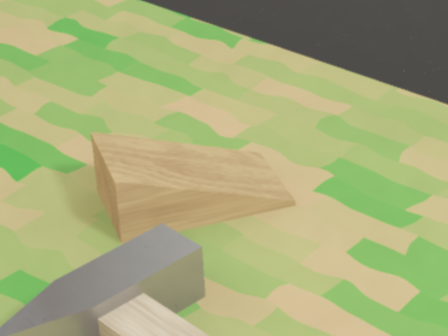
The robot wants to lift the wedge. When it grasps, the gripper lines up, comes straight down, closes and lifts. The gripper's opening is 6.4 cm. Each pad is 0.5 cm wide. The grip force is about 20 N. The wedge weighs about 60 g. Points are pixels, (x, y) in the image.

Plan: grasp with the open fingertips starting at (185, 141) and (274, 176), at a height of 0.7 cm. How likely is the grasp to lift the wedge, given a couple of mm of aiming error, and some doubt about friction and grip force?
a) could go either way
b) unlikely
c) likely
b
